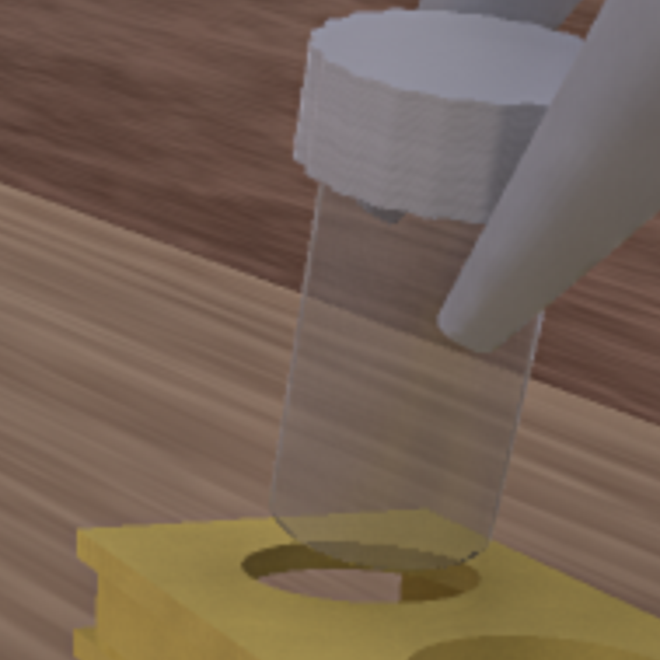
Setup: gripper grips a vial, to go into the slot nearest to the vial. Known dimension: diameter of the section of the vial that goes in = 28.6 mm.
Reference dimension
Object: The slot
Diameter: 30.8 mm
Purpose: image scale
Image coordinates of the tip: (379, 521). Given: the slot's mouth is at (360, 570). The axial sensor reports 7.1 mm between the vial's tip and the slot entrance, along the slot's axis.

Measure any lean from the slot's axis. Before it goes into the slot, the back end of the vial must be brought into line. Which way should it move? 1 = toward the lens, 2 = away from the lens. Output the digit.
2
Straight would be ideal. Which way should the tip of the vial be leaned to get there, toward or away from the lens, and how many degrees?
Toward the lens, 14°
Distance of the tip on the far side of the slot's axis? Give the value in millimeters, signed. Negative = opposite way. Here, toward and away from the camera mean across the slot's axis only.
-1.6
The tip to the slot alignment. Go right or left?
Left
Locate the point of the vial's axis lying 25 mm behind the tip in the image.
(414, 338)
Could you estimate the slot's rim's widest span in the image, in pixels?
239
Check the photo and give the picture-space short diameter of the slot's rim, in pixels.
60
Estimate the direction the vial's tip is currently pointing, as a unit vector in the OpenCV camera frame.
[-0.06, 0.82, 0.57]
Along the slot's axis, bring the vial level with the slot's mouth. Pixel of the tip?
(374, 574)
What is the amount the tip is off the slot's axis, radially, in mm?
2.5
